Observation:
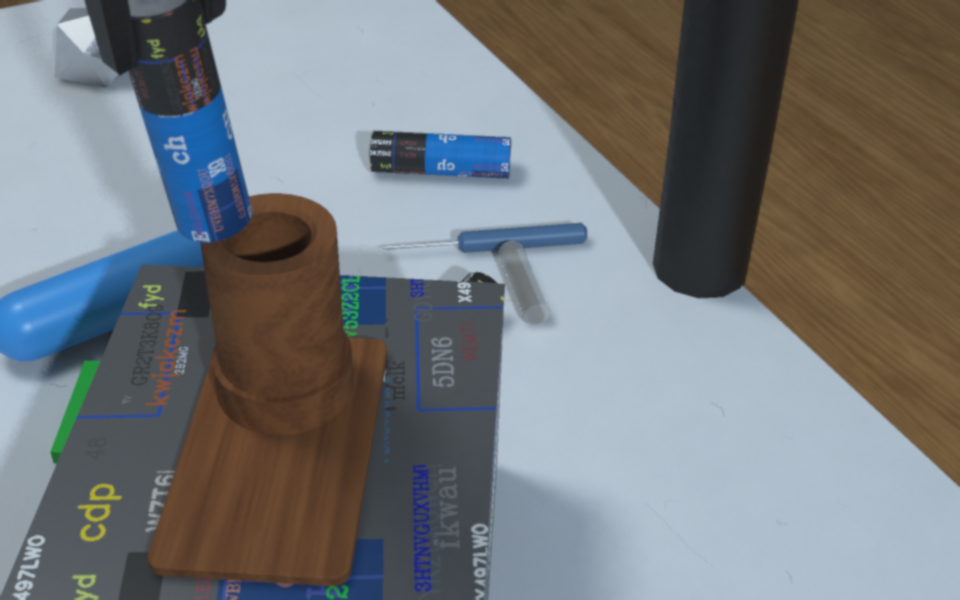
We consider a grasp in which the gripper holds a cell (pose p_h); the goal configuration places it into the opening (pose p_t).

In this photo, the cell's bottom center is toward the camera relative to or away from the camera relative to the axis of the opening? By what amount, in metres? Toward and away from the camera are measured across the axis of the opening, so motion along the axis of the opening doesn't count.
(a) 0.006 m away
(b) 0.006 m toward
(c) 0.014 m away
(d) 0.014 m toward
a
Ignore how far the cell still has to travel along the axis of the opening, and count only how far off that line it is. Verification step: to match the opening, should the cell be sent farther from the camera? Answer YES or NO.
NO
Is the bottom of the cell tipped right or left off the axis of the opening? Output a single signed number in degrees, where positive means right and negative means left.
6
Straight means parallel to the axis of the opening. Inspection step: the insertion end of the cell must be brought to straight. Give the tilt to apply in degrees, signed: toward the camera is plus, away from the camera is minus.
4°
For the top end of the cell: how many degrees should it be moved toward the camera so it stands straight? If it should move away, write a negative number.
-4°
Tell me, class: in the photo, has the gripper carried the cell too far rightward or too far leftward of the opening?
It has carried it too far leftward.
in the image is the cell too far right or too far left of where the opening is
too far left
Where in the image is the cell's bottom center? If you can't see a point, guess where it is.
[214, 217]
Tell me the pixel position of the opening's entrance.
[268, 232]
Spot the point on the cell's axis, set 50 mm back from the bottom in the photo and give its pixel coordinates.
[171, 65]
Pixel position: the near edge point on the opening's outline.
[272, 258]
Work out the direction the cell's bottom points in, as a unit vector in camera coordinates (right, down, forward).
[0.06, 0.70, 0.71]
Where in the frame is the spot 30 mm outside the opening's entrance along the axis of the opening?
[258, 139]
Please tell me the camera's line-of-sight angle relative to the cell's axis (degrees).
50°
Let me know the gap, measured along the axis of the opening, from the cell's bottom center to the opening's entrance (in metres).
0.003 m
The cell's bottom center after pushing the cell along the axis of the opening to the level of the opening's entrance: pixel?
[215, 225]
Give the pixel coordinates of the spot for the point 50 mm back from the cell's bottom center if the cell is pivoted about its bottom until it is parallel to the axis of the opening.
[190, 54]
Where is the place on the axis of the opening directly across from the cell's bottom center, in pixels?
[267, 224]
